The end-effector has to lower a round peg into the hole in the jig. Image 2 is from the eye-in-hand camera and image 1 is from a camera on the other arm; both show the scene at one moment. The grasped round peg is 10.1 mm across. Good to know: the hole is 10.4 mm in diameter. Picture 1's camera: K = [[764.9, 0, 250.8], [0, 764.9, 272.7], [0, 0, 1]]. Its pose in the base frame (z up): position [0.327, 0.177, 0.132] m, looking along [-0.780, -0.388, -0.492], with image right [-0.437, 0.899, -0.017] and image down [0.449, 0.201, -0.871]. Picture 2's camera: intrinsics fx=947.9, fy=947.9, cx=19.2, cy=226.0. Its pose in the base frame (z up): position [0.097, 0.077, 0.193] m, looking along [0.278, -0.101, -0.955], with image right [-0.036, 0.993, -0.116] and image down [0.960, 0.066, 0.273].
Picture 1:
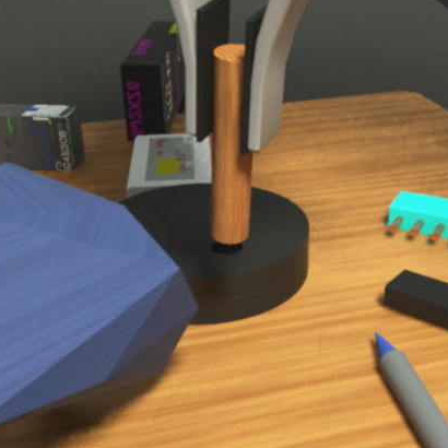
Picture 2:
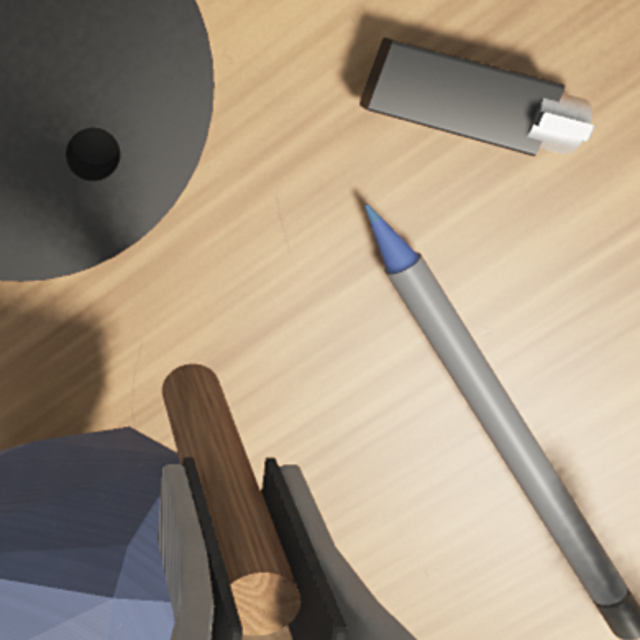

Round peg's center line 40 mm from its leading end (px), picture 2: [243, 551]

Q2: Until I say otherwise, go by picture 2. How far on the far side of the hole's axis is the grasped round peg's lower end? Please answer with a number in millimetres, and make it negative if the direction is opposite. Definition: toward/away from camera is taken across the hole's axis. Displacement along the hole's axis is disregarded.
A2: 36.3

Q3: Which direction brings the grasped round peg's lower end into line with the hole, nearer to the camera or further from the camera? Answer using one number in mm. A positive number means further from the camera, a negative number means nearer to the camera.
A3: -36.3
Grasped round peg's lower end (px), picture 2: [190, 388]
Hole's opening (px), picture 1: [226, 246]
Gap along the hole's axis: 25.0 mm

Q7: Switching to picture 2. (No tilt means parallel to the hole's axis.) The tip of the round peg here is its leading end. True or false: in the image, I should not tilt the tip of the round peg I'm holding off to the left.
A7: True

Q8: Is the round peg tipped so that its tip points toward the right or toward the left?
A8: Its tip points toward the left.
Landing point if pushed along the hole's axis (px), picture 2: [183, 333]

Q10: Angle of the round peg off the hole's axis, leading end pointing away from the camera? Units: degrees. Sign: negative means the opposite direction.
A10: -7

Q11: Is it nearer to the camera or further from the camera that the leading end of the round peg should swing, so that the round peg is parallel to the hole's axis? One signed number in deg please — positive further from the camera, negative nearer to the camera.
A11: 7
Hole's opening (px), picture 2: [93, 154]
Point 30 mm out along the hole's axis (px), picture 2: [85, 192]
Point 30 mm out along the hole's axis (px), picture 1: [223, 160]
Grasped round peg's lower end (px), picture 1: [229, 232]
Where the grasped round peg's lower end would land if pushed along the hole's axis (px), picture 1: [232, 312]
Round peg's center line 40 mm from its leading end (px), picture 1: [234, 91]
